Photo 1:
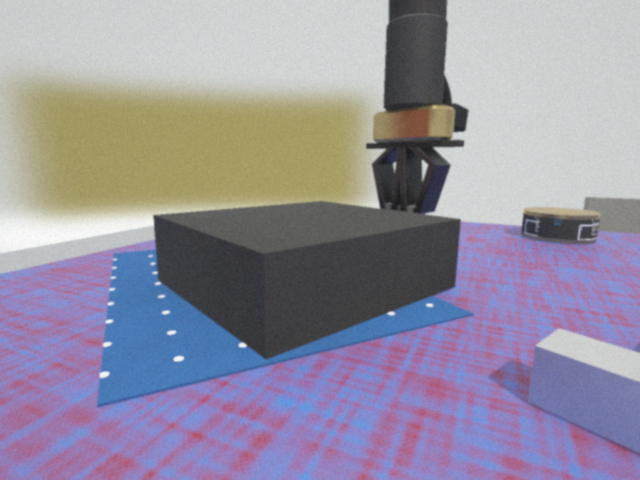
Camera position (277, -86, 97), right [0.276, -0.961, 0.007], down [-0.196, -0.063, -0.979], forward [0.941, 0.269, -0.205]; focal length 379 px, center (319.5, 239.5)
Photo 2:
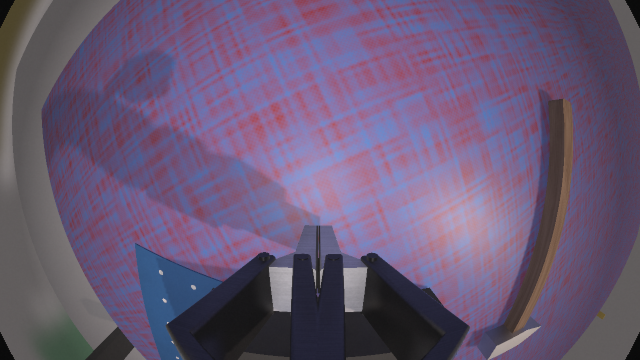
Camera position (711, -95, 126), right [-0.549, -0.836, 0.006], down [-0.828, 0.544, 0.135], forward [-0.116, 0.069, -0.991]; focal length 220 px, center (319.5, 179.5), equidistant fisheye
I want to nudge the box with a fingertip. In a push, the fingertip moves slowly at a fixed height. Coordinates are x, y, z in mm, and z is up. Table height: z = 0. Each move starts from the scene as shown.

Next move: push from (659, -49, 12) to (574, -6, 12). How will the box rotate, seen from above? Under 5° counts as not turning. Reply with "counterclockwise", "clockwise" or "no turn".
no turn

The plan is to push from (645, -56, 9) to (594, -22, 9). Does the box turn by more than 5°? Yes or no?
No

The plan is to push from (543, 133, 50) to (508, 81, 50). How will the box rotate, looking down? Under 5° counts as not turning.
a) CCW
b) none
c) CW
a

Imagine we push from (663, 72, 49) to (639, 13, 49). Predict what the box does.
It slides, and turns clockwise by about 15° (seen from above).

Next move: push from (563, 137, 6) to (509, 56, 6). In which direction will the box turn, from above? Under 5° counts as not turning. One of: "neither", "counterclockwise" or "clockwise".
counterclockwise
